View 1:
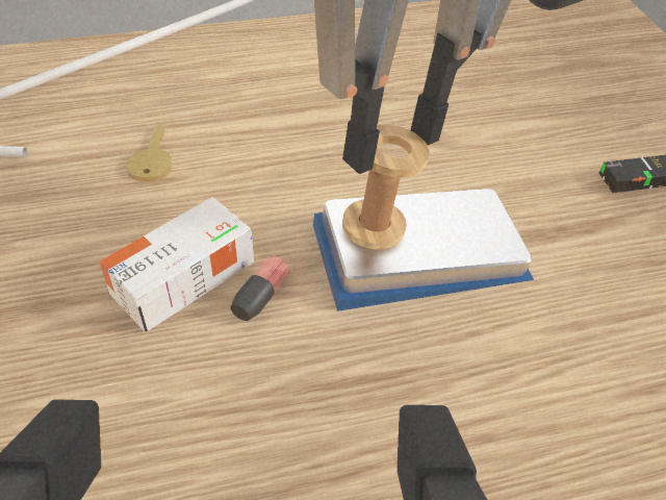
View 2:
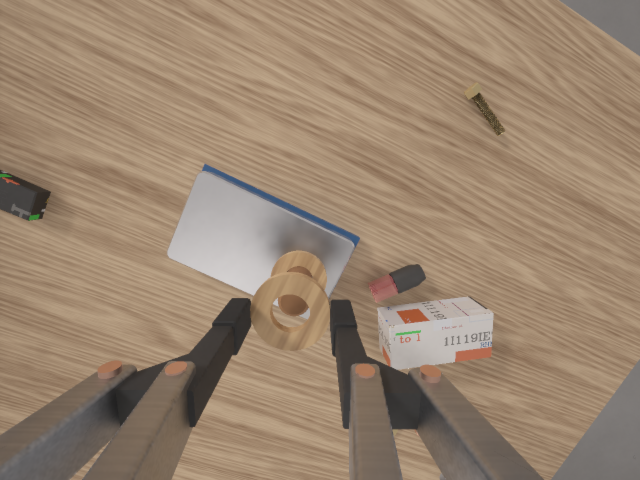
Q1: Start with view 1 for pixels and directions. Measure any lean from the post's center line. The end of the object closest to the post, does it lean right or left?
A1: It leans left.
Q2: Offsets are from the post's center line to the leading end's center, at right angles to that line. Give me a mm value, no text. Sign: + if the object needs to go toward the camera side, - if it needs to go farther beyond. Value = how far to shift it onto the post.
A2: -1
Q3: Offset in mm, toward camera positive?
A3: 1 mm
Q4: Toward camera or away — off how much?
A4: 1 mm toward the camera.
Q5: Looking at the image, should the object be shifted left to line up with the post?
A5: Yes
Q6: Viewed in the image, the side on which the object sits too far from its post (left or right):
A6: Right
